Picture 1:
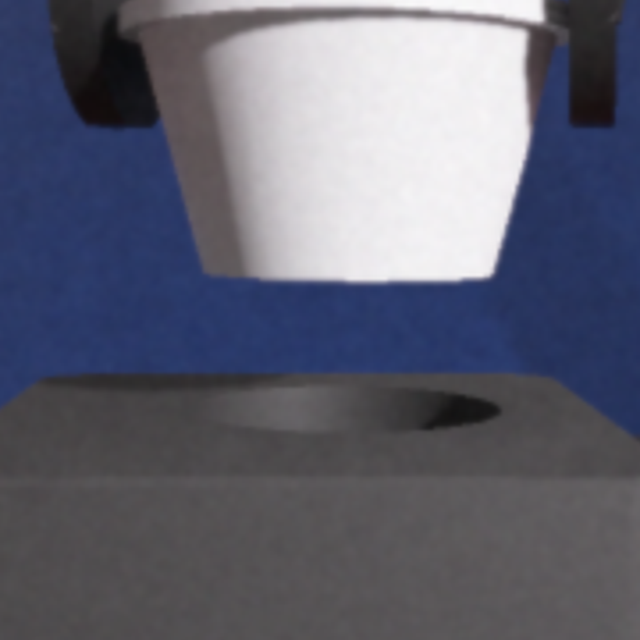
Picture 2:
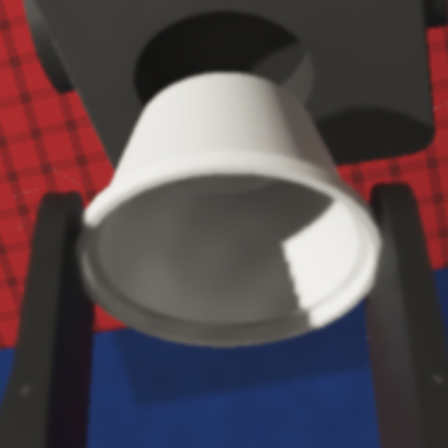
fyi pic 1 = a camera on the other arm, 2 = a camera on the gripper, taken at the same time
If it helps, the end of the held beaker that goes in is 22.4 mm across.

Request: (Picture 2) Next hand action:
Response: It's lined up and straight, so push it straight in.
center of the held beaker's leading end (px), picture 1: (347,271)
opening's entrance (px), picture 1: (346,406)
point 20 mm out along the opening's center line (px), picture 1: (347,152)
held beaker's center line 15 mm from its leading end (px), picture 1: (347,80)
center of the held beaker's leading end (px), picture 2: (225,137)
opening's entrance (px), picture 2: (223,80)
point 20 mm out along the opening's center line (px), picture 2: (226,193)
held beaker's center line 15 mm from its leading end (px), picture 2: (227,230)
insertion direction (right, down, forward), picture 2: [-0.02, -0.79, 0.61]
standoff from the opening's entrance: 11 mm
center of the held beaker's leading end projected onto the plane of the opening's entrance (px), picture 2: (223,80)
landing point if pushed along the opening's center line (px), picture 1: (346,406)
